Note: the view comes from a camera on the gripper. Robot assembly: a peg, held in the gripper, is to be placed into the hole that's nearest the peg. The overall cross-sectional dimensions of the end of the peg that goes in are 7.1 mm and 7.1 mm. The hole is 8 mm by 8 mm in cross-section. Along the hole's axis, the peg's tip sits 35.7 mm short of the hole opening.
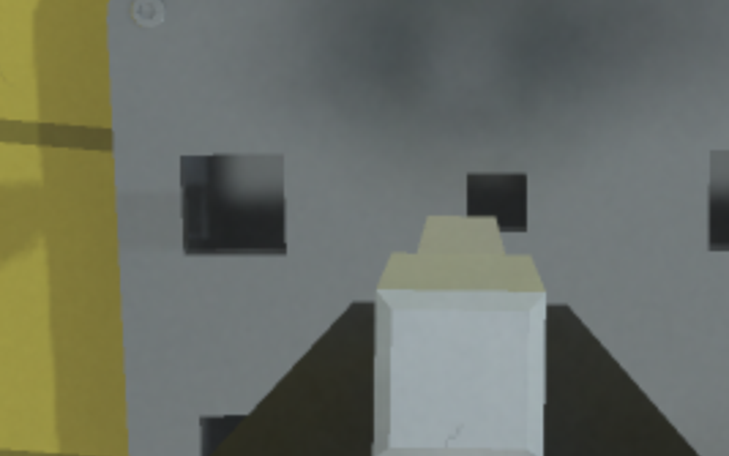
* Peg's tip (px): [461, 249]
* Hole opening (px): [497, 203]
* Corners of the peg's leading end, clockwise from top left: [427, 215], [495, 216], [494, 284], [426, 283]
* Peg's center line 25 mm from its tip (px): [460, 282]
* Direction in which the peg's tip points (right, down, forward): [-0.01, -0.01, 1.00]
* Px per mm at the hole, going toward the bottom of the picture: 7.4
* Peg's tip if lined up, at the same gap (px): [504, 282]
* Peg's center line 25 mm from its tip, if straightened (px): [459, 327]
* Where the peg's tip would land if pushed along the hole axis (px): [462, 176]

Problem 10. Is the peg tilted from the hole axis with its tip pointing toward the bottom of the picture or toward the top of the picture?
Down

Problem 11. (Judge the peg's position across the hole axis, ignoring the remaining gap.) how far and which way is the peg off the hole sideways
5 mm left

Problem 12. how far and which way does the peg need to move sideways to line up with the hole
5 mm right
